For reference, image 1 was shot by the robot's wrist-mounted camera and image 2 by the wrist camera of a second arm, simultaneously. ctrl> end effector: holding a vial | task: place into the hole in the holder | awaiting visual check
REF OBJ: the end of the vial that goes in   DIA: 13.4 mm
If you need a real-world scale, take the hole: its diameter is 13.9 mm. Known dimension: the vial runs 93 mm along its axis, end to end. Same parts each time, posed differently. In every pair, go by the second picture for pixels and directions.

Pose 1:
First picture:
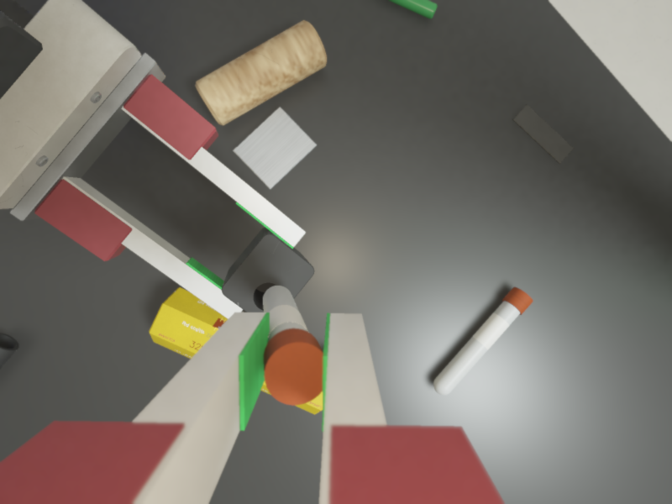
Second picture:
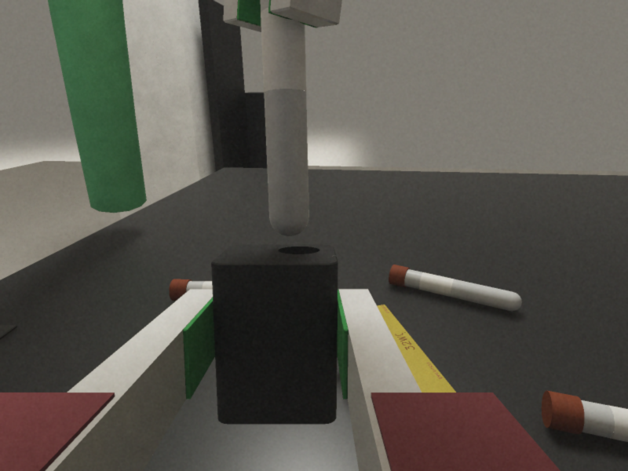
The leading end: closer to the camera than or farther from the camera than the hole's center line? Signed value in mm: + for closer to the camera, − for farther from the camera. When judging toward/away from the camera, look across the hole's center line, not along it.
-3

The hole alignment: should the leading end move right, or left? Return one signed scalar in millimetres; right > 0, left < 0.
3

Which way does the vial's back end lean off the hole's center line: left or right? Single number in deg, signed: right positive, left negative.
-1.3

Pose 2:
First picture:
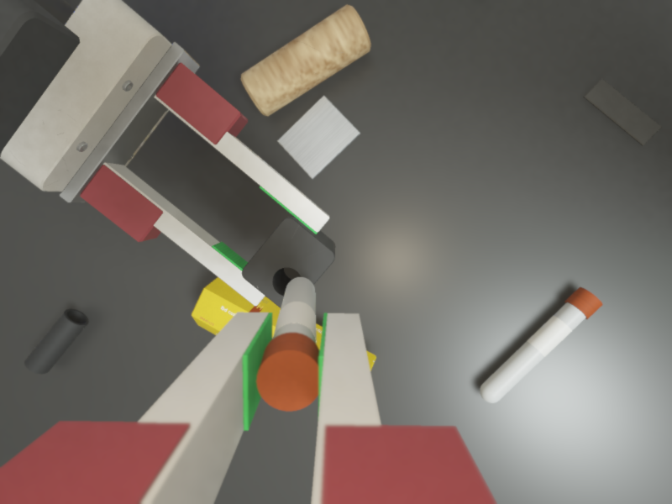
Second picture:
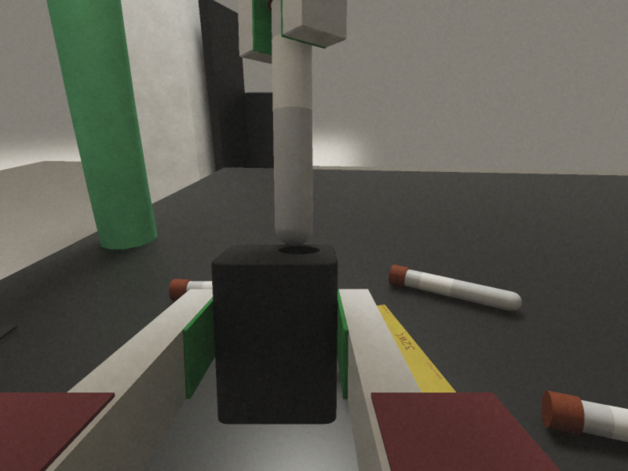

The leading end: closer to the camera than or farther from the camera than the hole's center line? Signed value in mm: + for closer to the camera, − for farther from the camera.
-7

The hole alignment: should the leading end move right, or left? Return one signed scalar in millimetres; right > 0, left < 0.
2

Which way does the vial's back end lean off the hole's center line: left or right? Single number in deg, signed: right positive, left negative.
-0.2

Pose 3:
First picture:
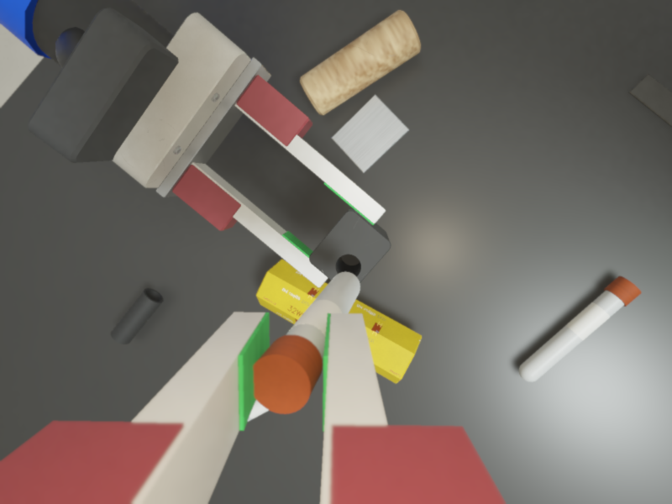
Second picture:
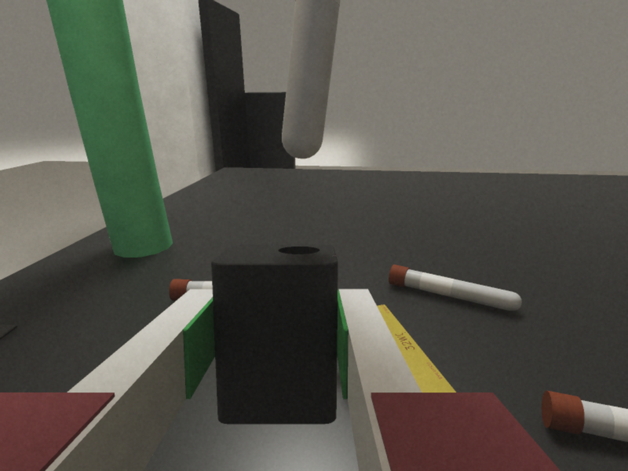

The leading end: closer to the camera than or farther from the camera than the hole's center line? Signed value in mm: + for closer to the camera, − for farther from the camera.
-2

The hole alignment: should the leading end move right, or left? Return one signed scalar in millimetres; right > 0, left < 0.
0

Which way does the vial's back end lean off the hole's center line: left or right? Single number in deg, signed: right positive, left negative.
6.9

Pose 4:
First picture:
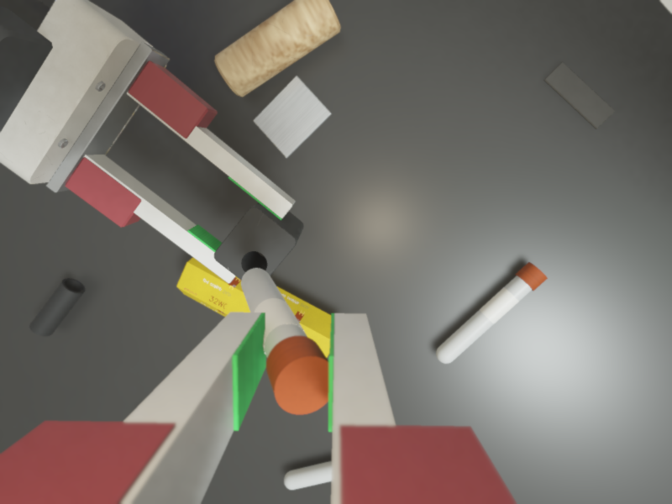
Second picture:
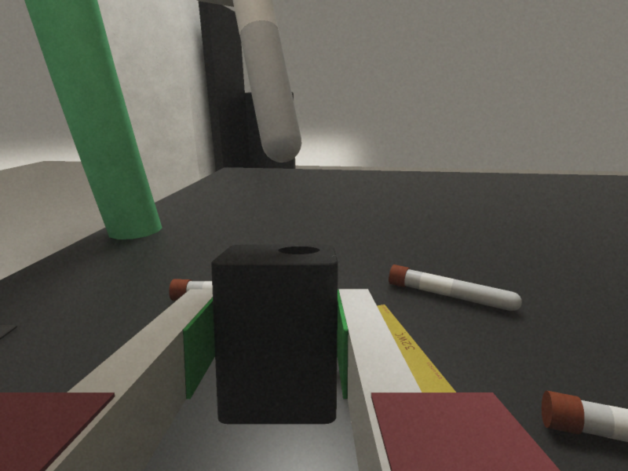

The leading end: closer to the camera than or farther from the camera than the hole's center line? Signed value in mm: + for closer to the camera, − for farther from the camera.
-4

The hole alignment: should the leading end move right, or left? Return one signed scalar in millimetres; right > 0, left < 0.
4

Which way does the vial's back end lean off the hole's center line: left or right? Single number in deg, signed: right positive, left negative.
-10.9

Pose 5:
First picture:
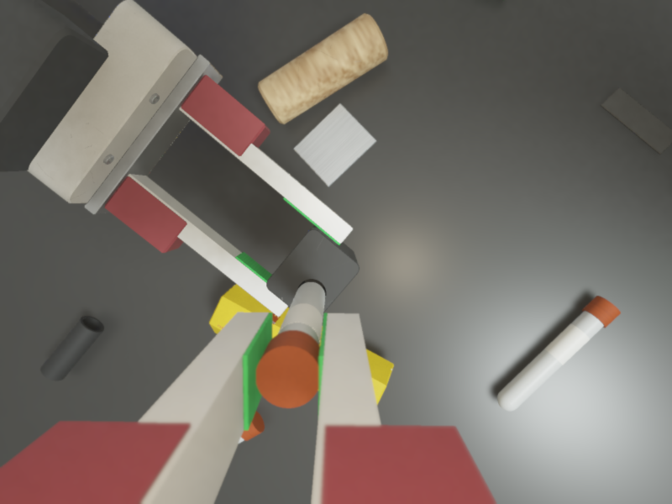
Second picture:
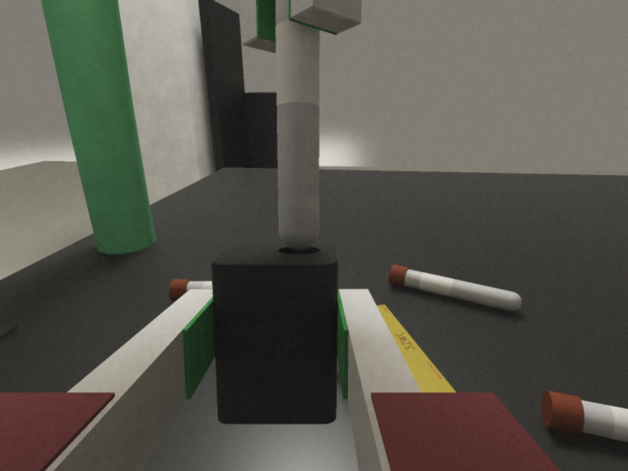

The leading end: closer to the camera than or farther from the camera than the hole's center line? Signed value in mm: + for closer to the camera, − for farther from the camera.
0

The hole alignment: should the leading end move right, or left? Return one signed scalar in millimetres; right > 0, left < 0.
0

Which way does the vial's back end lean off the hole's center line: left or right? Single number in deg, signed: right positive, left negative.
0.0

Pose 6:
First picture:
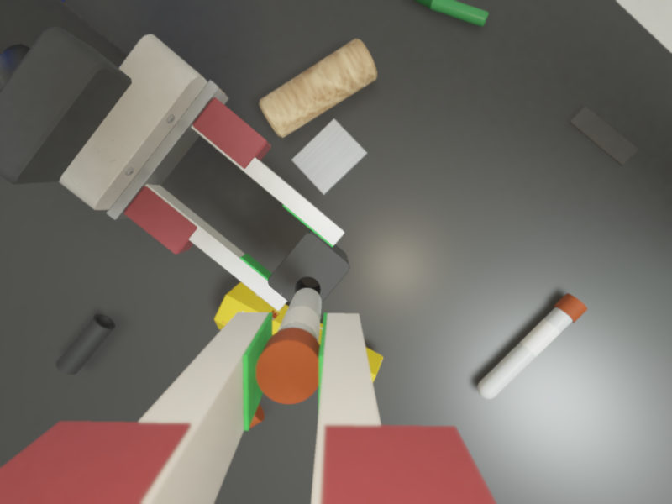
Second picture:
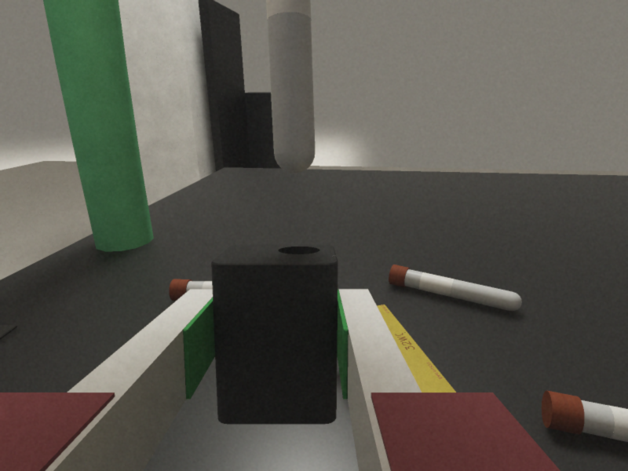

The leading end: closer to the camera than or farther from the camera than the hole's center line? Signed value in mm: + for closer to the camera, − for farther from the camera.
-1

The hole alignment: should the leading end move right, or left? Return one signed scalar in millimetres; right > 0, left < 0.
1

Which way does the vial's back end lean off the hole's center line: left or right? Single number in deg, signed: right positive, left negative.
-2.0
